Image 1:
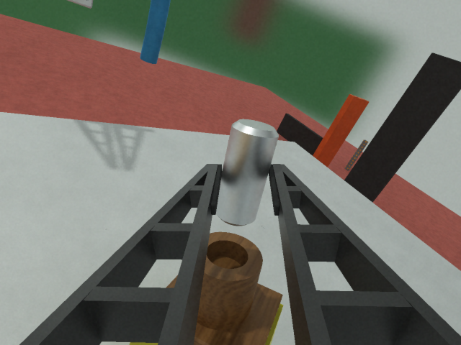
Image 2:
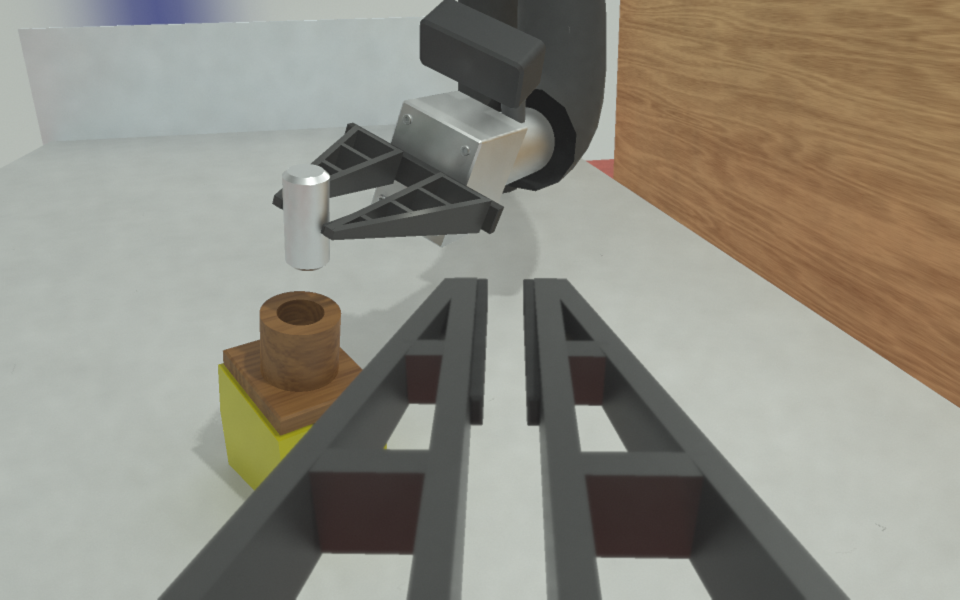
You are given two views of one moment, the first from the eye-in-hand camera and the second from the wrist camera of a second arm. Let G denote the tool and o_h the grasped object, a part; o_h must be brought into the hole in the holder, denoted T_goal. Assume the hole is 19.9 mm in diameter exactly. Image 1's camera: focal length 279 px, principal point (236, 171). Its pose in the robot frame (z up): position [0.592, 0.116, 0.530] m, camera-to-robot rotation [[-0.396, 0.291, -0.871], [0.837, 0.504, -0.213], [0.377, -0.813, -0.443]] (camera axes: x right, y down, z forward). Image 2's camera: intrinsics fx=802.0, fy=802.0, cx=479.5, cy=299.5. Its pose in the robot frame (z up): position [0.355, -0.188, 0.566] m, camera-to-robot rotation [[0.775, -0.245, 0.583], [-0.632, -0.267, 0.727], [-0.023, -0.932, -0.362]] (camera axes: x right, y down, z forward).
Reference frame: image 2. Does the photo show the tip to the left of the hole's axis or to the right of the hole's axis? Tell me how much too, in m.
right, 0.0026 m

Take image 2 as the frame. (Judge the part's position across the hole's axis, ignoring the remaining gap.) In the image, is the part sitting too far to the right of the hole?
Yes

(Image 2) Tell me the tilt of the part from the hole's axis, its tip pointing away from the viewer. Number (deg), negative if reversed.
-1.4

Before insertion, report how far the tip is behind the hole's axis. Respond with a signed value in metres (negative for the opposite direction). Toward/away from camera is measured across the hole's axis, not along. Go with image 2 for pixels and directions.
0.0025

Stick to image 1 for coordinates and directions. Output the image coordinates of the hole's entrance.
(227, 253)

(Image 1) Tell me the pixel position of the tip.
(234, 216)

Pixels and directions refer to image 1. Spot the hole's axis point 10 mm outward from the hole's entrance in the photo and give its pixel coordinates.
(230, 236)

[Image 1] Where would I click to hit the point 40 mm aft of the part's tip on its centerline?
(256, 125)

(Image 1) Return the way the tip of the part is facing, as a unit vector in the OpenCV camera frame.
[-0.21, 0.90, 0.38]

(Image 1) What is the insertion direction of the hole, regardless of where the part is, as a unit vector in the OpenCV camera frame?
[-0.17, 0.91, 0.38]

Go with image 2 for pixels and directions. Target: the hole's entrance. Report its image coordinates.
(300, 312)

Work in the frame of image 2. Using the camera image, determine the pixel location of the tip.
(307, 262)

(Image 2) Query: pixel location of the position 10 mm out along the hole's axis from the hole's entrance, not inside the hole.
(300, 292)

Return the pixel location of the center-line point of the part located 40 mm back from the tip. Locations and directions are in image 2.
(305, 171)

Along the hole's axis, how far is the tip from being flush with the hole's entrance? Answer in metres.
0.0226 m

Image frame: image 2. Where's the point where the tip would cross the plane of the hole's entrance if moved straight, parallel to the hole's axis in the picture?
(306, 309)

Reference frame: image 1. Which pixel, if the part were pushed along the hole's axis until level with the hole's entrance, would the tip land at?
(226, 258)

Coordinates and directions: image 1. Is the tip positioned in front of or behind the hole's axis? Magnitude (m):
in front, 0.0036 m

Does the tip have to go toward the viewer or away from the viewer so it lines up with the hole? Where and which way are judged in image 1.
away
